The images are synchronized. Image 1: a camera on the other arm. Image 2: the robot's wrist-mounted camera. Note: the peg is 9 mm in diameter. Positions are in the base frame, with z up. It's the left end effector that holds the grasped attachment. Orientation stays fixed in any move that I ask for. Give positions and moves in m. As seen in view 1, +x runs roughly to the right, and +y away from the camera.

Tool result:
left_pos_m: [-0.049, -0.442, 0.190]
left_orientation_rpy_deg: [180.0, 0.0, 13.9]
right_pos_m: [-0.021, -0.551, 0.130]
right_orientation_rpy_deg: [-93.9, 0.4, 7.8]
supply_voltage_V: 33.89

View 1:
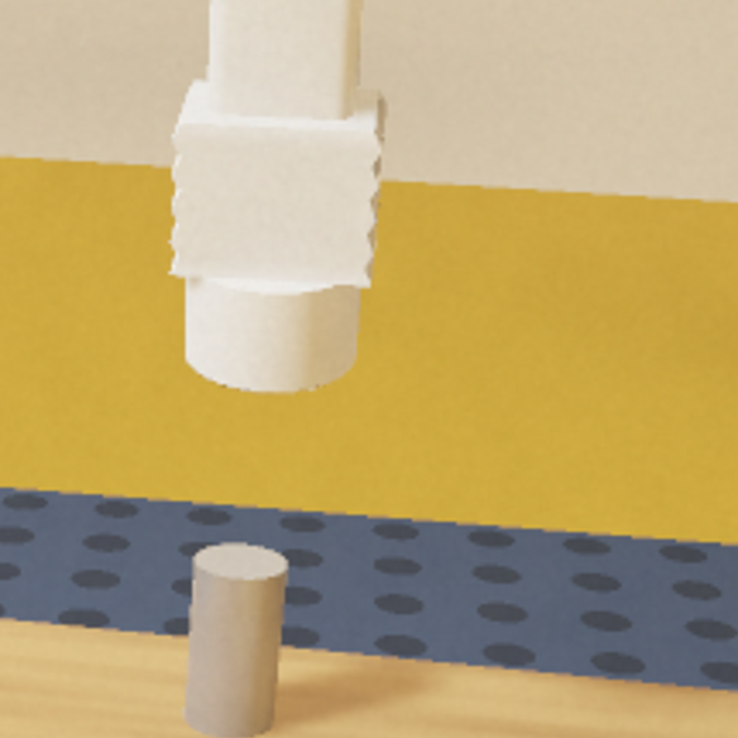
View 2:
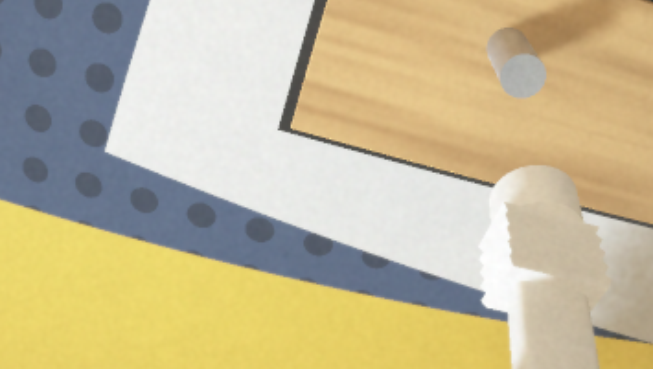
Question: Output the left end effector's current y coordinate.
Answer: -0.442 m

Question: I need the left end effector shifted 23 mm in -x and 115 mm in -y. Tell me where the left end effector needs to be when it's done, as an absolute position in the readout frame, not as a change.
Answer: [-0.072, -0.557, 0.190]
